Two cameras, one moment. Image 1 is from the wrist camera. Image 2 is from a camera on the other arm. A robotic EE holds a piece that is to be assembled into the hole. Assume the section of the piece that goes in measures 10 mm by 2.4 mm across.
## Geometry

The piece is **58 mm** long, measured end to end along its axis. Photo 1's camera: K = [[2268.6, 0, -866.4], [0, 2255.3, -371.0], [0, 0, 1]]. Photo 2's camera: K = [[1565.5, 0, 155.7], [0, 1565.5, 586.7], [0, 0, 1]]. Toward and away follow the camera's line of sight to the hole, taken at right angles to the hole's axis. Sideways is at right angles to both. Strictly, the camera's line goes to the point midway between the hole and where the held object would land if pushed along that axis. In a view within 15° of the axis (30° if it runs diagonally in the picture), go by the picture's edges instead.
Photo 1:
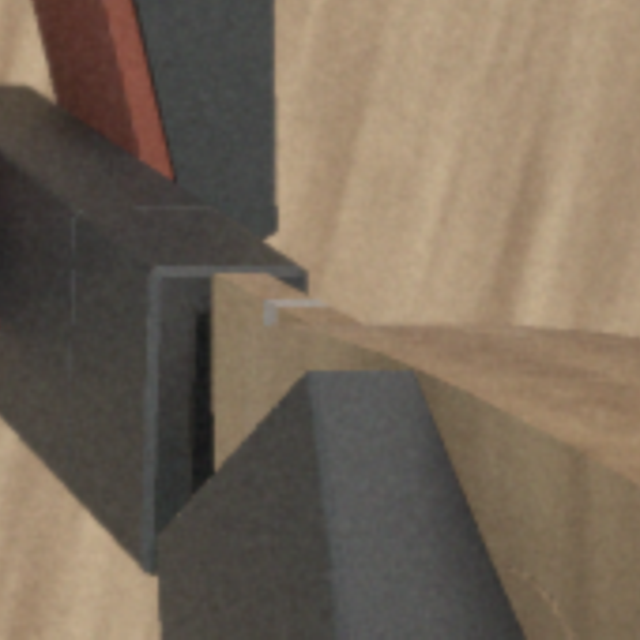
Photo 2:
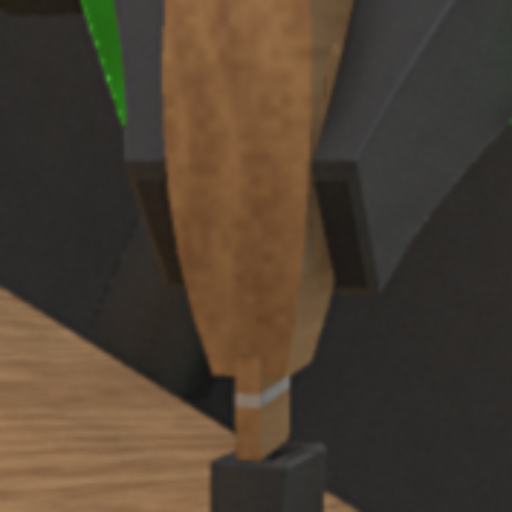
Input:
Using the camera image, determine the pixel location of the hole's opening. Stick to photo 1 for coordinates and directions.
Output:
[228, 424]
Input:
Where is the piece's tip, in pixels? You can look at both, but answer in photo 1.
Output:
[236, 375]
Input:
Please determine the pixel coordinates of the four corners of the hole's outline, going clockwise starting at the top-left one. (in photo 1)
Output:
[201, 317], [262, 317], [255, 531], [195, 531]
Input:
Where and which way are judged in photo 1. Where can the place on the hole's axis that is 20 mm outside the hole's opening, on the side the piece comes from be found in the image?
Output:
[474, 635]
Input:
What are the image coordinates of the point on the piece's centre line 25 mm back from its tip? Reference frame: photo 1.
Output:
[568, 581]
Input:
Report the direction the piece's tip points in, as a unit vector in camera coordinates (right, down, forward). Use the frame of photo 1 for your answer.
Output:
[0.00, 0.03, 1.00]
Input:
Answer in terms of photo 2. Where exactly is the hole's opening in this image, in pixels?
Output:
[270, 451]
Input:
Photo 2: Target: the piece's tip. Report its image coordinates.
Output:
[262, 449]
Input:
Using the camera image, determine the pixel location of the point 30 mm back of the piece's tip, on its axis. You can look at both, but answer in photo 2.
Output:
[263, 126]
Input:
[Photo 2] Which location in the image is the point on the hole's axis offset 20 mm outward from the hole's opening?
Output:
[276, 243]
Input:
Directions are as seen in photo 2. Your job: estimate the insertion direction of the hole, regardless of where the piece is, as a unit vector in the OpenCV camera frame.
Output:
[-0.01, 0.97, 0.23]
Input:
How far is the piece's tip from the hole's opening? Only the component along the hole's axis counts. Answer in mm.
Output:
1 mm
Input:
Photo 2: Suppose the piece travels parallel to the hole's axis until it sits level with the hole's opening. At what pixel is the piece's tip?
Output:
[262, 455]
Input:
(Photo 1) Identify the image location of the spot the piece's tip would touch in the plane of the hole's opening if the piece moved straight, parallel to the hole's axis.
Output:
[230, 371]
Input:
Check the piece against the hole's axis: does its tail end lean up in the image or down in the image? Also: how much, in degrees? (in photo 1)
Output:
Up, 4°
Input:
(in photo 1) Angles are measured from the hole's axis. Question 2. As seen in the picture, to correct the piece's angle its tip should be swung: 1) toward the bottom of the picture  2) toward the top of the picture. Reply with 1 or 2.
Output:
2
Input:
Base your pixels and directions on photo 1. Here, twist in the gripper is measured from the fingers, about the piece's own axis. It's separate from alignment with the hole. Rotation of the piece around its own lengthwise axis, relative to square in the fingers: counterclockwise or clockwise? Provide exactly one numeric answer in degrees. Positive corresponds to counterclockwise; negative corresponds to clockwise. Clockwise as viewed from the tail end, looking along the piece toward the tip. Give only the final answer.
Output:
0
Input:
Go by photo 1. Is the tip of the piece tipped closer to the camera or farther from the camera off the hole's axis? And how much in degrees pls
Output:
Farther, 3°
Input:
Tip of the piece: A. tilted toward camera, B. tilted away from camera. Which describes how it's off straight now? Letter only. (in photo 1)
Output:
B
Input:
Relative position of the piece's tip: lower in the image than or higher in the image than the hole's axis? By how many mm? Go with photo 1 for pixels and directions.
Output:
Higher, 2 mm
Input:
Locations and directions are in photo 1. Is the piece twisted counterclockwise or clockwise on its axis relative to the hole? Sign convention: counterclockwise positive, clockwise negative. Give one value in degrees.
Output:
0
